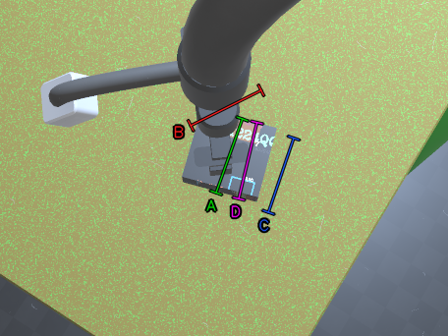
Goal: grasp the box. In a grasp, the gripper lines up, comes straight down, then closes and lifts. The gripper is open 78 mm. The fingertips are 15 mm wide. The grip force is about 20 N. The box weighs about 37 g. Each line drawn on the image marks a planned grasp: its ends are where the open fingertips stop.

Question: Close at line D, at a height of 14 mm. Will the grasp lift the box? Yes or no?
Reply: Yes
